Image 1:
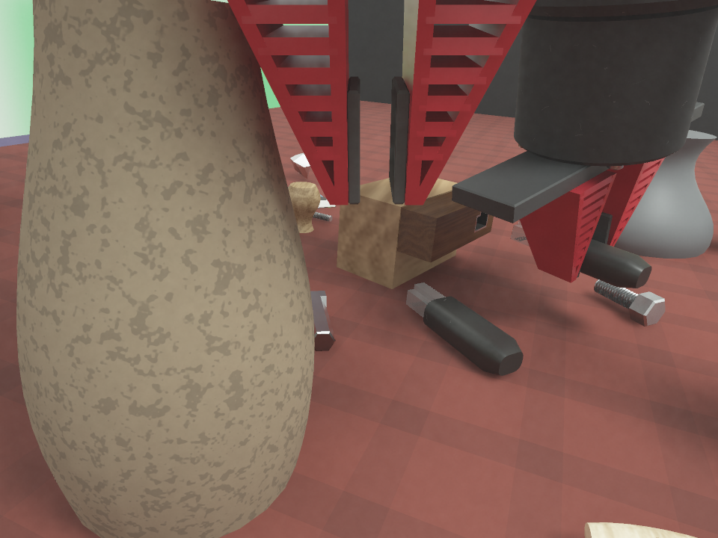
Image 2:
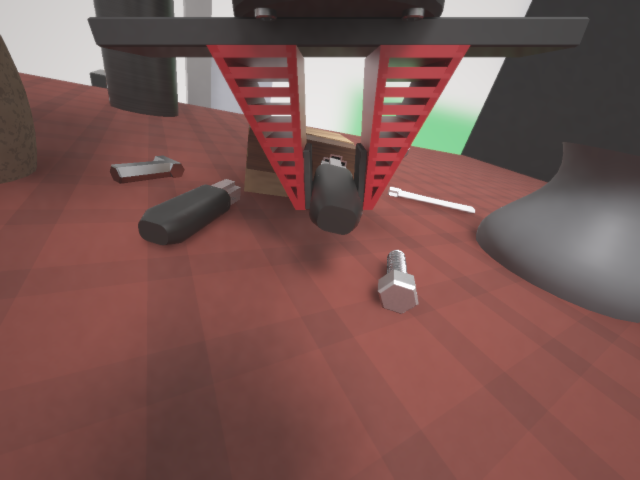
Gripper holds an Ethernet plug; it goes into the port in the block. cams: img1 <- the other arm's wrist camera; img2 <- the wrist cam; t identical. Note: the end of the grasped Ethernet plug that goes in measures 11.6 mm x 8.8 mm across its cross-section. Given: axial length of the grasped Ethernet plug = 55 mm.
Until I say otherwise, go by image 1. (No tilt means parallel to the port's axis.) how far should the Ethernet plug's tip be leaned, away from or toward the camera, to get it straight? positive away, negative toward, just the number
-11.5°
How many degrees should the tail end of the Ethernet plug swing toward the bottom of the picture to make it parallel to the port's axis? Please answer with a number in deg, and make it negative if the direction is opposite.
-4.8
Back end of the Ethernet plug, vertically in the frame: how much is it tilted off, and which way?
4.8°, down
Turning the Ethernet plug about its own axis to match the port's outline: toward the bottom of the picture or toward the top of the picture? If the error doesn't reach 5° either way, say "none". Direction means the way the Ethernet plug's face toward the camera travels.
none
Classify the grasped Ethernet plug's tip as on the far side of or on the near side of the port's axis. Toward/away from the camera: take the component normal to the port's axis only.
near side
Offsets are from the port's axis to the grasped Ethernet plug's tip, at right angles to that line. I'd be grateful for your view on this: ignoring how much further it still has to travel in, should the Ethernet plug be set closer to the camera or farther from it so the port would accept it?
farther
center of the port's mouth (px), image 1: x=481, y=221
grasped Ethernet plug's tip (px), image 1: x=519, y=230
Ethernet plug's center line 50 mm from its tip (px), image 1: x=629, y=271
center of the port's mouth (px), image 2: x=333, y=167
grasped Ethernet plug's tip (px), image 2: x=332, y=170
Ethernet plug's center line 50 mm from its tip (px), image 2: x=335, y=212
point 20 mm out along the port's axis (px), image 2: x=343, y=178
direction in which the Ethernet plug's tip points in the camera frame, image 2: [0.00, -0.50, 0.86]
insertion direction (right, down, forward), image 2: [-0.21, -0.52, 0.83]
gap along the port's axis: 22 mm
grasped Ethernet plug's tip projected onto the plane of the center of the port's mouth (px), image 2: x=322, y=159
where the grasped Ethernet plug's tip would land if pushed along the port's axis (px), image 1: x=476, y=218
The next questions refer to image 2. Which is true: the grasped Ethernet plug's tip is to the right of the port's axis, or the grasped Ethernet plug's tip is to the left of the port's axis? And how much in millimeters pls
left, 6 mm
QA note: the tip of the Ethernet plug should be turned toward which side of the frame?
Left
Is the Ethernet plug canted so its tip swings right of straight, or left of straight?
Right
